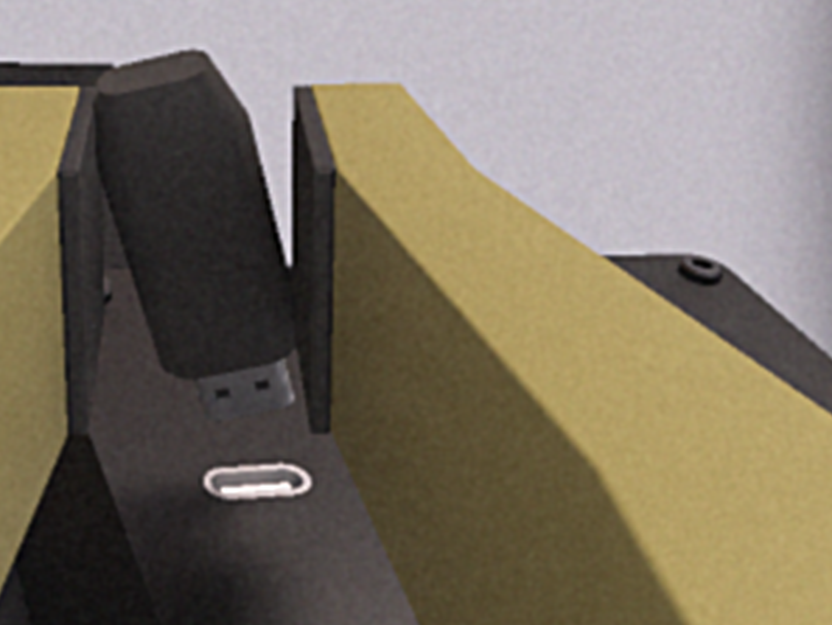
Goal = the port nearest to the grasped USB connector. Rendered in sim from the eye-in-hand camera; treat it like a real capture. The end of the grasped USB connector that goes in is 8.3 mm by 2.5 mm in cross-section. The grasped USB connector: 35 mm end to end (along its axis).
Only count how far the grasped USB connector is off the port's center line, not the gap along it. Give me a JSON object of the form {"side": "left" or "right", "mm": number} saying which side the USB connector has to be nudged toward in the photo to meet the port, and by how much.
{"side": "right", "mm": 1.9}

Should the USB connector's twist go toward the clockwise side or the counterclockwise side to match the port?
counterclockwise

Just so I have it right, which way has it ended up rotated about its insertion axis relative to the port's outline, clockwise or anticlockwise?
Clockwise

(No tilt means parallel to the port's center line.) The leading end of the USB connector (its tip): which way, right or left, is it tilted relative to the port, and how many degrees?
Right, 20°

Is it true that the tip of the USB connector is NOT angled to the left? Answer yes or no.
yes

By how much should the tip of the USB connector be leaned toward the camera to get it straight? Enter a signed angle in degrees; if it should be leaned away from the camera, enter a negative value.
9°
